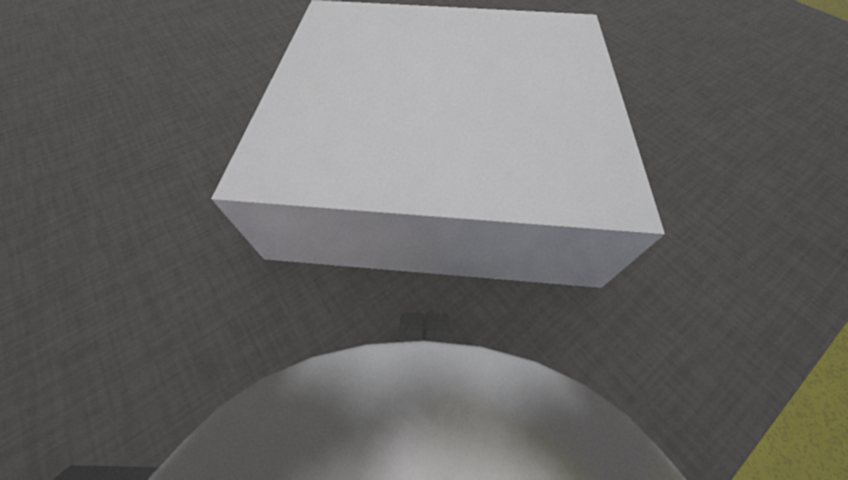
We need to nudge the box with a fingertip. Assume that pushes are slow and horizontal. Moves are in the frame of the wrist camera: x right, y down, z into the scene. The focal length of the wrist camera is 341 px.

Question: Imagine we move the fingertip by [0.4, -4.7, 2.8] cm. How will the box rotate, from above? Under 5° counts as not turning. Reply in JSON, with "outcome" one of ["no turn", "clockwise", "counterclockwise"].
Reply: {"outcome": "no turn"}

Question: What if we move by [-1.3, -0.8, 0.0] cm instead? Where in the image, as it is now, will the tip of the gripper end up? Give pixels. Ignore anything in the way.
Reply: [390, 303]
